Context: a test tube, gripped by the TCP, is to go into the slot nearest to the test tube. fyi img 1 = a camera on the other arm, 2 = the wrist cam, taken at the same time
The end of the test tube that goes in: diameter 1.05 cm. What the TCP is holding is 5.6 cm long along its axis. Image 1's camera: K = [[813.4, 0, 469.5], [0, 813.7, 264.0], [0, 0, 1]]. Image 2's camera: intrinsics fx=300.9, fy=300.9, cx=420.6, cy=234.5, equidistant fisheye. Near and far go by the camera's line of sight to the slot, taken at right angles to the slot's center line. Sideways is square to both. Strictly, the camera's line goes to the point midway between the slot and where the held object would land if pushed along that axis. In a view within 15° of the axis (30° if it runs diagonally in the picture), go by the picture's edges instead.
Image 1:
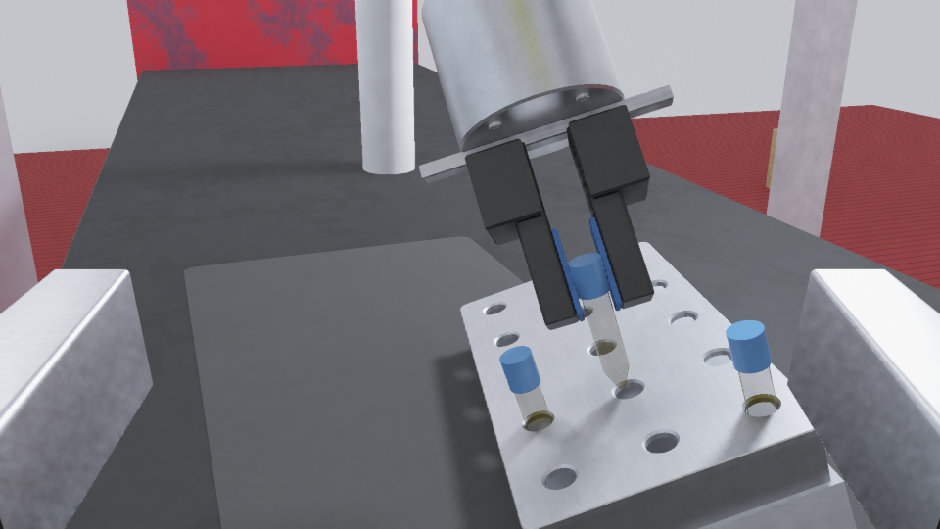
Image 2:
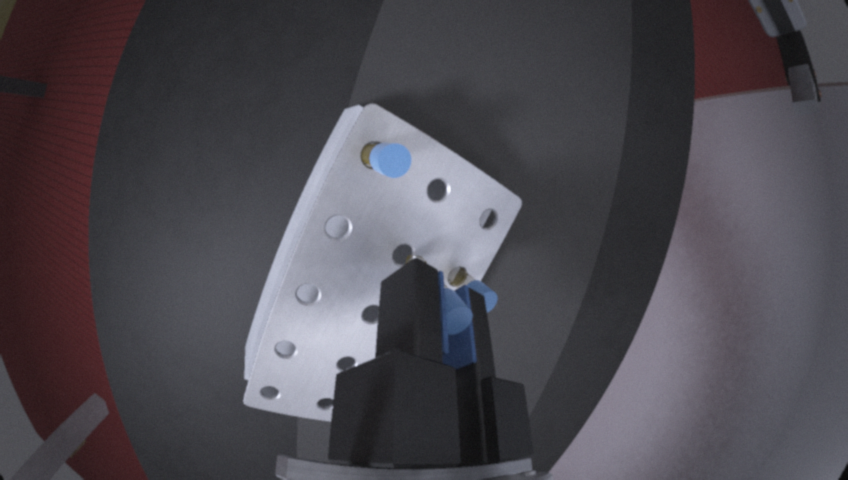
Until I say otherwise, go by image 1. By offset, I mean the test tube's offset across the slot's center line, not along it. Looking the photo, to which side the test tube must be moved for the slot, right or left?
Right

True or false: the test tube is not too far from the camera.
True

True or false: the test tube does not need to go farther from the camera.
False

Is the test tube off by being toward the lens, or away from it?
Toward the lens, 0.9 mm.

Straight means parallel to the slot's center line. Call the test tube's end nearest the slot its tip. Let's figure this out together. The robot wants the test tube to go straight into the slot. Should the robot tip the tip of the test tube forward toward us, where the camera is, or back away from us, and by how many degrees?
Back away from us, 3.6 degrees.
